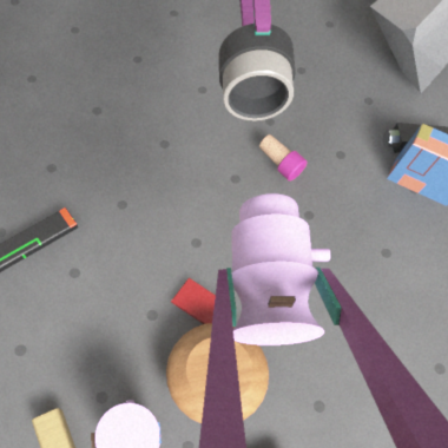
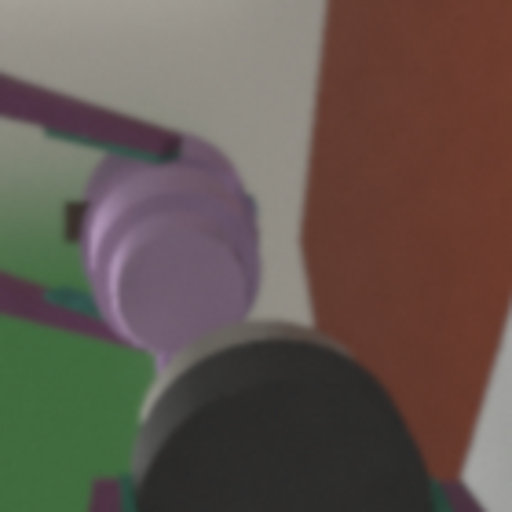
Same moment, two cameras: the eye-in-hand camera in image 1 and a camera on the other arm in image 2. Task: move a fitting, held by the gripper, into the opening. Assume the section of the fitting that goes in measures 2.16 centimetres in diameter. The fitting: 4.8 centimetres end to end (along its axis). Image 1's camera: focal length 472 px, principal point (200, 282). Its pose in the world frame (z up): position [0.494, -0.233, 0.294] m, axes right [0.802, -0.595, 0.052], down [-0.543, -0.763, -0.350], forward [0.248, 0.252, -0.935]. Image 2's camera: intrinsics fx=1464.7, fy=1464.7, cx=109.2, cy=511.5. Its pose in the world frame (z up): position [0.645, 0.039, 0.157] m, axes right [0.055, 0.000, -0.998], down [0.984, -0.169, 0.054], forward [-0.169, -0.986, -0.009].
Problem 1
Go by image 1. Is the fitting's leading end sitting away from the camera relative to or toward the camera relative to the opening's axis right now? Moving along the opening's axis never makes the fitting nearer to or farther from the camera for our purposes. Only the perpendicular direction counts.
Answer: toward

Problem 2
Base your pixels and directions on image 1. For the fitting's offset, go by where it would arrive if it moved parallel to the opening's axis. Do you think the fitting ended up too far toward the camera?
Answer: Yes

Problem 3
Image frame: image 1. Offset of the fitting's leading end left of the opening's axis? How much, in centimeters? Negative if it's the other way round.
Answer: -0.13

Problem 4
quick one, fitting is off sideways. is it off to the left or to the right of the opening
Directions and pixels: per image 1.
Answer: to the right
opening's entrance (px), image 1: (258, 98)
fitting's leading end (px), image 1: (268, 208)
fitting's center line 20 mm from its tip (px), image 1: (271, 257)
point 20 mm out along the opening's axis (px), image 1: (260, 137)
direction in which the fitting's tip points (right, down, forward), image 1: [-0.01, -0.94, 0.34]
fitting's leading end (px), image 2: (180, 294)
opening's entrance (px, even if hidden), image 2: (259, 432)
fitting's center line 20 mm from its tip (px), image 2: (173, 257)
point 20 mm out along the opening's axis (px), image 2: (242, 374)
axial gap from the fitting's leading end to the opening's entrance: 5.58 cm
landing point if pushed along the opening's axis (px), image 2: (210, 435)
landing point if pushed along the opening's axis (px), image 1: (260, 87)

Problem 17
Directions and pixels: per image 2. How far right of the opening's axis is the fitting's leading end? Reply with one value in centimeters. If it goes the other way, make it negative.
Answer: -0.59

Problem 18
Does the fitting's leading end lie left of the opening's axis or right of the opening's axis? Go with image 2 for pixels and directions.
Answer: left
